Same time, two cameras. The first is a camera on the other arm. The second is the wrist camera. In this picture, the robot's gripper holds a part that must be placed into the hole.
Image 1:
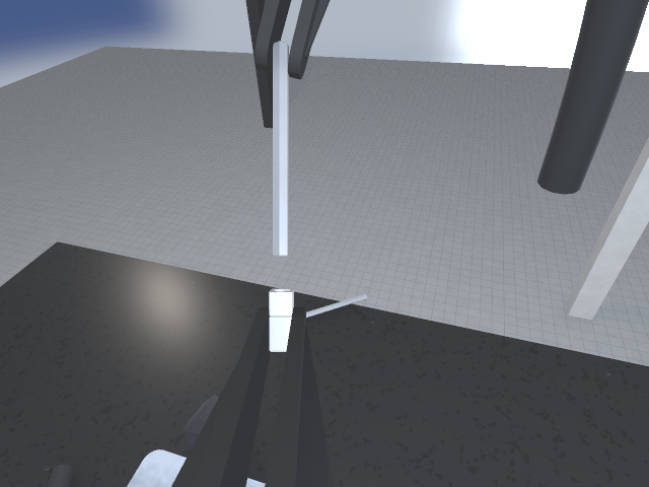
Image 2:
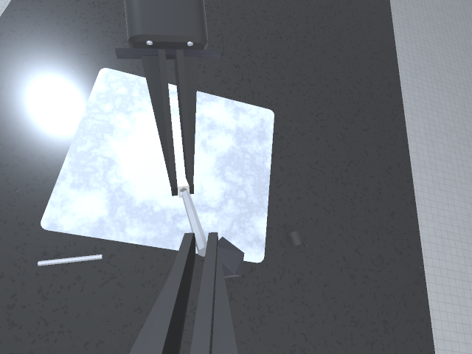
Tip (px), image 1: [281, 256]
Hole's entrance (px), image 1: [281, 290]
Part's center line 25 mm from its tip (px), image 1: [281, 193]
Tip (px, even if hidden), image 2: [185, 194]
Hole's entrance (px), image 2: [184, 191]
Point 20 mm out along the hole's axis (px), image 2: [186, 200]
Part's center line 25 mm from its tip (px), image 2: [189, 206]
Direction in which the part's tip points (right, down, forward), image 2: [-0.27, -0.32, 0.91]
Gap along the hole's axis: 14 mm
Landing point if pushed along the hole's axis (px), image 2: [183, 188]
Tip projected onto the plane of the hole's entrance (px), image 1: [281, 291]
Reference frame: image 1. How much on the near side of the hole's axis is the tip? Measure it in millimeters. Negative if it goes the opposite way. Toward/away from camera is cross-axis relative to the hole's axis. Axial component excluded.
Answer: +3
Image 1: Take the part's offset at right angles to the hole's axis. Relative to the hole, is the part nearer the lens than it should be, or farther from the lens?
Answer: Nearer
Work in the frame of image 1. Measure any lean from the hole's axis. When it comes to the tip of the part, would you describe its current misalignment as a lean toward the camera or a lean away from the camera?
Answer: Toward
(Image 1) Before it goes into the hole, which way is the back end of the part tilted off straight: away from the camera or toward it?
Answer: The back end is tilted 2° away from the camera.
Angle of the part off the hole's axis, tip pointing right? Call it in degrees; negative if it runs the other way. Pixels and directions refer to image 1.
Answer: 0
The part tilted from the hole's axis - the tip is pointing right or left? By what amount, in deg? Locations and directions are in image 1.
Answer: 0°
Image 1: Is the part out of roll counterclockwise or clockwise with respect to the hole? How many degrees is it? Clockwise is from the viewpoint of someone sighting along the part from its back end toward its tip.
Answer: Hard to tell from this view: somewhere between 18° clockwise and 10° counterclockwise. A closer look or another angle would help.
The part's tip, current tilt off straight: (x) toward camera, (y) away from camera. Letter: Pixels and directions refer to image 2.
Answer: x
